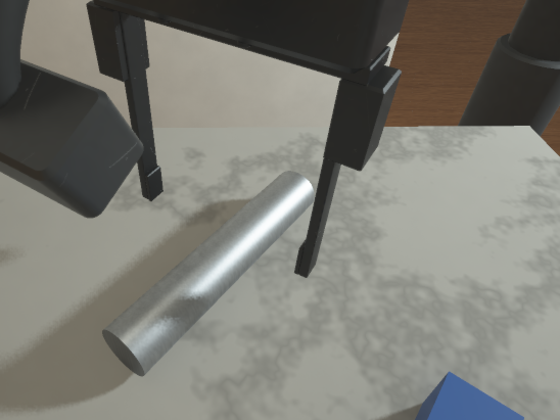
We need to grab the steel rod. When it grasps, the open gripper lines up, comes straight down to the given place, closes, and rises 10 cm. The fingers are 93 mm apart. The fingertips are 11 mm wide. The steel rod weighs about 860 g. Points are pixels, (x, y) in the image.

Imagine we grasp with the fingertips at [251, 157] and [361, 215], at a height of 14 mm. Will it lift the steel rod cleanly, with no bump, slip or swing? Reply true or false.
false
